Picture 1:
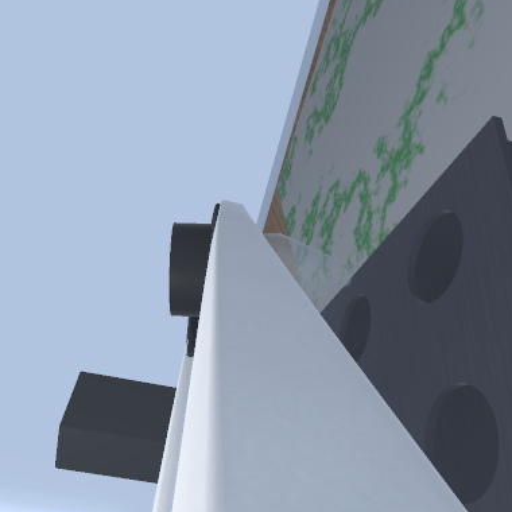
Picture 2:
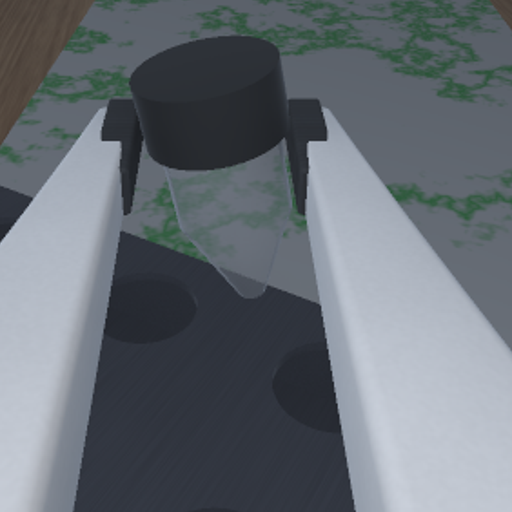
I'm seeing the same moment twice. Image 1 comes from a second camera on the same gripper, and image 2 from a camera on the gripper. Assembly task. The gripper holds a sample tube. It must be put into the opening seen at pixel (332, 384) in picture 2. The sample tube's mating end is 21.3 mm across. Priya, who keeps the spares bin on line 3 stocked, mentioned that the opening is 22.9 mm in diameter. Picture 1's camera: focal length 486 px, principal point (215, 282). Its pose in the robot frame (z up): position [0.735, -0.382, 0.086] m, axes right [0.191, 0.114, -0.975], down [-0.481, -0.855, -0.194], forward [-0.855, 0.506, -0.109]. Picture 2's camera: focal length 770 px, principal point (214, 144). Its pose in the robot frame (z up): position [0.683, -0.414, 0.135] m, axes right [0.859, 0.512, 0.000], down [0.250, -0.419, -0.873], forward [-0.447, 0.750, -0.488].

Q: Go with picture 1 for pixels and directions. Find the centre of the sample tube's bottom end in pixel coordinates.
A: (349, 274)

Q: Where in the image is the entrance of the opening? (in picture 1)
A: (432, 257)

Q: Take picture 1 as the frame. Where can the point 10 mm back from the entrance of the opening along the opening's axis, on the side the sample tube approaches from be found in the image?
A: (394, 248)

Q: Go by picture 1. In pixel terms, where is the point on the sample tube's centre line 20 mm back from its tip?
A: (276, 272)

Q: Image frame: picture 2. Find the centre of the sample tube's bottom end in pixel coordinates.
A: (252, 289)

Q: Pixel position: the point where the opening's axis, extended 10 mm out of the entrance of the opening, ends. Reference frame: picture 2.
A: (336, 345)

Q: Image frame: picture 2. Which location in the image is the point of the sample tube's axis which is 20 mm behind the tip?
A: (234, 206)

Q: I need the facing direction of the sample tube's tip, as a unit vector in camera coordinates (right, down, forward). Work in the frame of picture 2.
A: [0.19, 0.86, 0.48]

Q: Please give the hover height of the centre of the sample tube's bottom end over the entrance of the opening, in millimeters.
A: 12.6

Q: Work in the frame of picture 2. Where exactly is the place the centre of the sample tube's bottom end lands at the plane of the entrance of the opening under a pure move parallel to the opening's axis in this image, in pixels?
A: (250, 337)

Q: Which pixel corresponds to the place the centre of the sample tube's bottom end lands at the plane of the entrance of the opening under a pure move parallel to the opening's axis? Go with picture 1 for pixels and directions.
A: (391, 283)

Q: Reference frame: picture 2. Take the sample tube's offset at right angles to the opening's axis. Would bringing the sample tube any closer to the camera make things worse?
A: No

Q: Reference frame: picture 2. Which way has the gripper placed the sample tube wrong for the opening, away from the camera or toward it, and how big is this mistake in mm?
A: Away from the camera, 10.7 mm.

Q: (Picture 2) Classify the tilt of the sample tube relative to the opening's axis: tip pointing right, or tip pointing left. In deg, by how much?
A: 11° right

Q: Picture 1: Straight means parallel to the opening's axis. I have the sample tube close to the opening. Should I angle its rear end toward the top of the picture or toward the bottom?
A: Top
